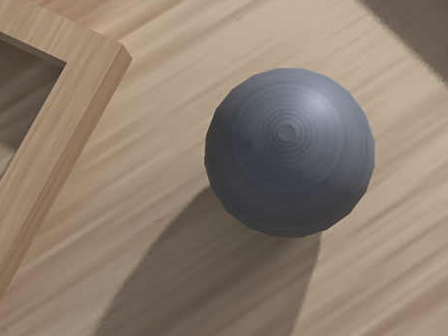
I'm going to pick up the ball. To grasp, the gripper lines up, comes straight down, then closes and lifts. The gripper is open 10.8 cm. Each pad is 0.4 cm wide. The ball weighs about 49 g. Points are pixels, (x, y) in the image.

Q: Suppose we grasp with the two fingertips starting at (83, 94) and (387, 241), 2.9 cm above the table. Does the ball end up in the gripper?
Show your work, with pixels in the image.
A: Way in: clear.
The fingers overlap it by 2.3 cm from their tips.
Width at the pads: 5.2 cm
Once gripped, the pads press on it about 10° from head-on.
Weight: about 49 g
Center of mass: (289, 153), 1.2 cm horizontally from the middle of where it's gripped
The pads can hold that.
Answer: Yes.
